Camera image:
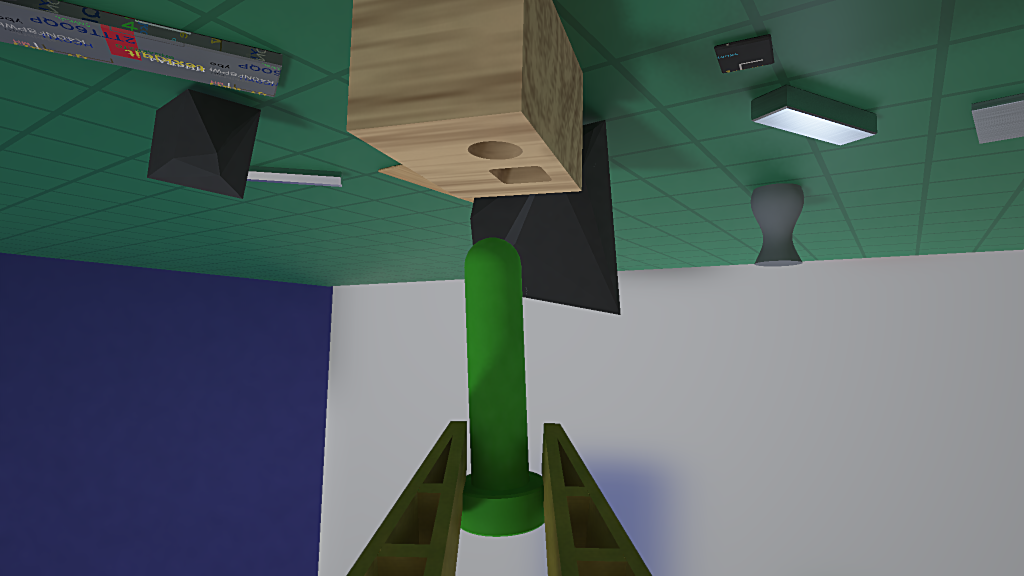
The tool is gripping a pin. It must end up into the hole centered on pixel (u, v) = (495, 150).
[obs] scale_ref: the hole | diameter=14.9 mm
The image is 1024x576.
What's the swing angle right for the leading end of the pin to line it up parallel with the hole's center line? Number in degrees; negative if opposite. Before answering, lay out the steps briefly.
Leading end at [491, 238]
50 mm back along its center line: [499, 450]
If it were straight, that would be at [485, 452]
The difference has a component of 13.5 px right
At about 4.31 px/mm, that's 13.5 / 4.31 = 3.1 mm
Its rear end leans asin(3.1 / 50) = 4° that way, so its leading end points left
Answer: 4
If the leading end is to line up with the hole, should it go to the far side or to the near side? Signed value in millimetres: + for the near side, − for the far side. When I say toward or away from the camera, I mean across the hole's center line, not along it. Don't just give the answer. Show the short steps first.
Leading end at [491, 238], hole at [495, 150]
Gap along the axis ≈ 26.9 mm
Pushed straight in, it lands at [494, 128]
Its miss has a component of 21.8 px to the near side
Scale that way ≈ 1.37 px/mm
Offset = 21.8 / 1.37 = 15.9 mm
Answer: -15.9
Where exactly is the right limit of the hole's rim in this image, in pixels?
[522, 151]
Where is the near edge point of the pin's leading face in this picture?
[491, 237]
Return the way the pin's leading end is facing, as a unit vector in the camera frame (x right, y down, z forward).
[-0.04, -1.00, 0.05]
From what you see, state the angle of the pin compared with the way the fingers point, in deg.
68°
